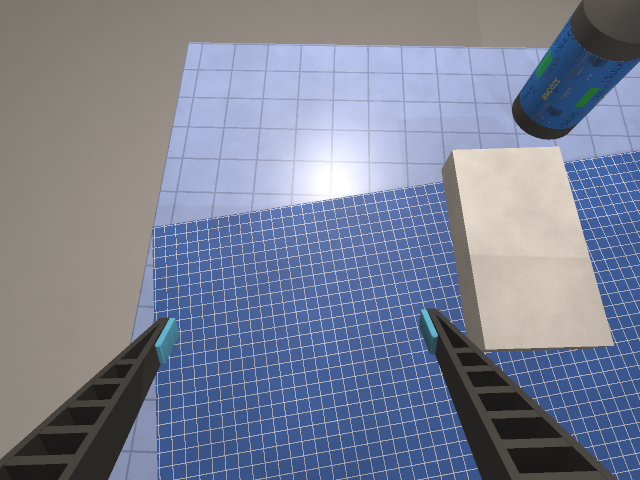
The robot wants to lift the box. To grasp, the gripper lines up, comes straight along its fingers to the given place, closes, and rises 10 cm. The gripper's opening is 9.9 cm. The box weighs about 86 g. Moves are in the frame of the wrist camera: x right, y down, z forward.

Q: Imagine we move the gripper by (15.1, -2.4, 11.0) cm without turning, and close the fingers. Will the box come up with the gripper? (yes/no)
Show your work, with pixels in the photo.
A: Open fingertips: (453, 255) and (596, 250)
Their height above the table: 2.4 cm
Way in: clear.
The fingers overlap it by 1.2 cm from their tips.
Width at the pads: 7.9 cm
Once gripped, the pads press on it head-on.
Weight: about 86 g
Center of mass: (515, 245)
The pads can hold that.
Answer: yes

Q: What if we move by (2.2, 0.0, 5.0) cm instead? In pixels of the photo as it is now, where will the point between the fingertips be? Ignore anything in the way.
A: (345, 302)

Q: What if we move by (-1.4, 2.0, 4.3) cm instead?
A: (276, 343)

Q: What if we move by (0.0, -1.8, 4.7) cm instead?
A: (303, 269)

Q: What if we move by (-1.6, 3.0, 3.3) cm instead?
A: (270, 367)
